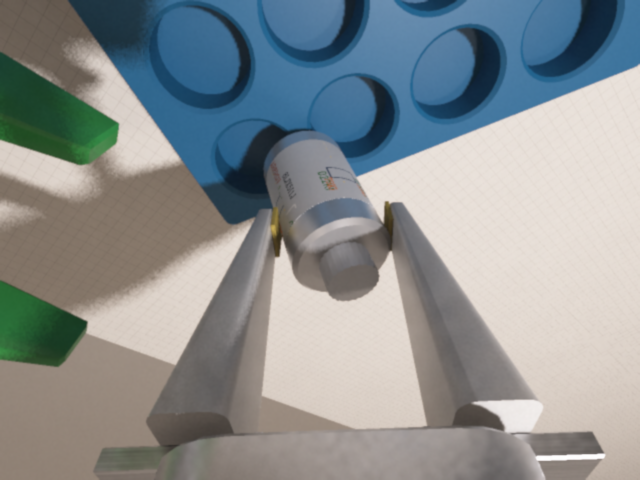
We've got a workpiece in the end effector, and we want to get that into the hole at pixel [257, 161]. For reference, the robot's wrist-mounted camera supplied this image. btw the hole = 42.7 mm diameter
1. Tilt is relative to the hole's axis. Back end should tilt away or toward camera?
toward
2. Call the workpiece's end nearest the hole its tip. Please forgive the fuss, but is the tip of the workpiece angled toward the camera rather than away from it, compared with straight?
Yes
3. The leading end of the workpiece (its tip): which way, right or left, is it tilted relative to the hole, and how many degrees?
Left, 8°
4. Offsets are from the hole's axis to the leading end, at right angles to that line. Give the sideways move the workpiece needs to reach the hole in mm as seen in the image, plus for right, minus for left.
-23.3 mm
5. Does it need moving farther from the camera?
No.
